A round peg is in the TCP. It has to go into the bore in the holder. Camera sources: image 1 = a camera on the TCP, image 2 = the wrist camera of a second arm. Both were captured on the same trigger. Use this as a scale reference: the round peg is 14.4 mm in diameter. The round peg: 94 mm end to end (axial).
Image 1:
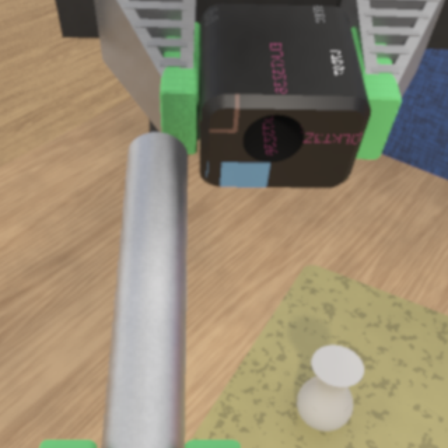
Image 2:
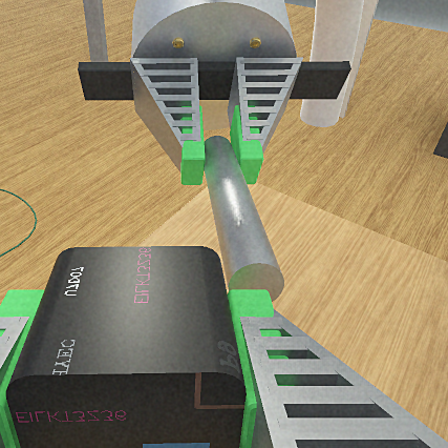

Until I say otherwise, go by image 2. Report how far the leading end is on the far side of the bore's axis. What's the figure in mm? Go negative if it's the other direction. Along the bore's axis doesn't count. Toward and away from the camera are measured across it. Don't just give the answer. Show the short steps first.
Image 2: leading end at (256, 285), bore at (149, 278)
Image 1: leading end at (158, 156), bore at (273, 139)
Let g be the gap along the axis, d the offset away from image 2's camera, and s the offset to the right in image 2
s ≈ 26.4 mm
In image 2 it looks -0.8 mm out along the axis: 0.62 g - 0.76 d + 0.16 s = -0.8
In image 1 it looks -0.1 mm out along the axis: 0.67 g + 0.7 d - 0.25 s = -0.1
Solving: g = 1.5 mm, d = 7.8 mm
Answer: 7.8
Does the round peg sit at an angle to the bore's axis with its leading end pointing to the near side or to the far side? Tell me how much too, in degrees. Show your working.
Leading end at (256, 285)
50 mm back along its center line: (229, 195)
If it were straight, that would be at (229, 195)
The difference has a component of 0.0 px to the far side
At about 2.45 px/mm, that's 0.0 / 2.45 = 0.0 mm
Its rear end leans asin(0.0 / 50) = 0° that way
Answer: 0 deg
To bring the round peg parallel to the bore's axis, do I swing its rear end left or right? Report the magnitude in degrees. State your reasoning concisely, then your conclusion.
Leading end at (256, 285)
50 mm back along its center line: (229, 195)
If it were straight, that would be at (229, 195)
The difference has a component of 0.0 px left
At about 2.78 px/mm, that's 0.0 / 2.78 = 0.0 mm
Its rear end leans asin(0.0 / 50) = 0° that way
Answer: 0 deg
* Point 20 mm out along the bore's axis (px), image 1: (280, 203)
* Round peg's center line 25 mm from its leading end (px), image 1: (153, 238)
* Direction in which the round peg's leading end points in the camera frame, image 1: [-0.01, -0.85, 0.52]
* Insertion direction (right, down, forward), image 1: [-0.01, -0.85, 0.52]
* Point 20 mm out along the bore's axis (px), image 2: (151, 234)
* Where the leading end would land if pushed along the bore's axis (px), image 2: (257, 289)
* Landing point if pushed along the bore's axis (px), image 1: (158, 151)
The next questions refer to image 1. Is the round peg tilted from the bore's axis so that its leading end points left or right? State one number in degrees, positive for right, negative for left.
0
